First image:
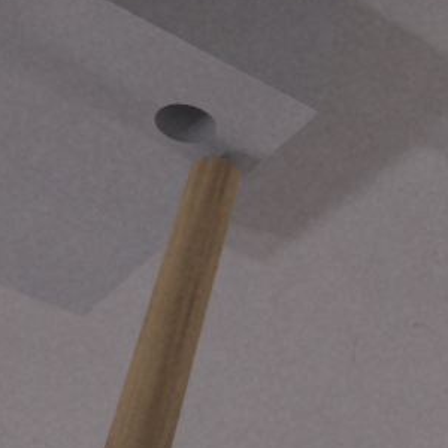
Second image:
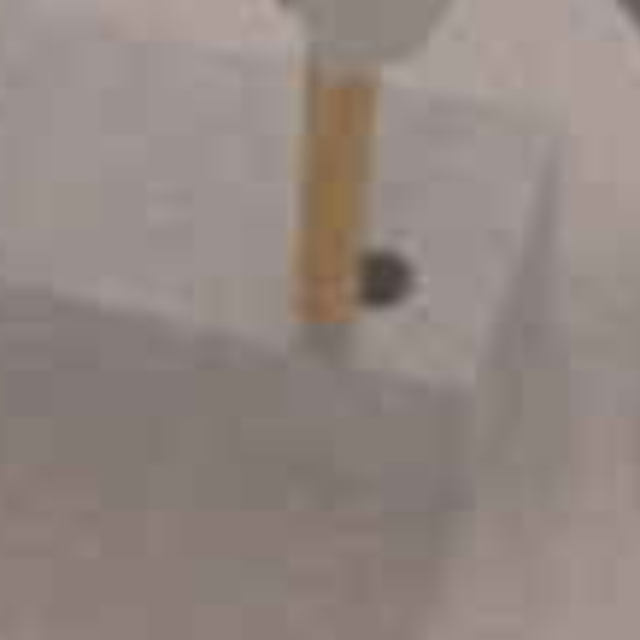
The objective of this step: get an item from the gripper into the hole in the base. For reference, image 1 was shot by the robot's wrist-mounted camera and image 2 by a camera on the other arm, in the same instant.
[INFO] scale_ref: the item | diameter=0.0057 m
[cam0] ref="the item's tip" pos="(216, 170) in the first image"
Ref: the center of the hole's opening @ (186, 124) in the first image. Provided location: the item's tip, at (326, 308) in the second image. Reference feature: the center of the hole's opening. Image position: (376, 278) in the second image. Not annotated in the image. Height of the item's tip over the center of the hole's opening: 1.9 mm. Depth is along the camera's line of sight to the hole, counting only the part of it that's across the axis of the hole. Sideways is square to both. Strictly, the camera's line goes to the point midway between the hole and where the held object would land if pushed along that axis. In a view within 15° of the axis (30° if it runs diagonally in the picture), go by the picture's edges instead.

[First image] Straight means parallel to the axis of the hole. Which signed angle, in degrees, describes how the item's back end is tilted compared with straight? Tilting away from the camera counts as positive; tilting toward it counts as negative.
-4.0°
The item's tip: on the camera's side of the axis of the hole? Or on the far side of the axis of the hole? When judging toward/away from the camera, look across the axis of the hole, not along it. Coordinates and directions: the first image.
far side
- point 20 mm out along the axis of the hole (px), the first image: (138, 277)
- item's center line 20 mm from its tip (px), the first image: (174, 318)
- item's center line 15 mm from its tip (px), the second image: (333, 198)
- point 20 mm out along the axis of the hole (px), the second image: (373, 131)
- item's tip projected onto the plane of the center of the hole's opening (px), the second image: (327, 320)
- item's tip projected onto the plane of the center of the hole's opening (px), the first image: (219, 157)
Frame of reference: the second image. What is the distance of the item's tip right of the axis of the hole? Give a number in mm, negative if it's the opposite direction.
-4.6
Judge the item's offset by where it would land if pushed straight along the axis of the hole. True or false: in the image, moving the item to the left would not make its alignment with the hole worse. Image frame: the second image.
False
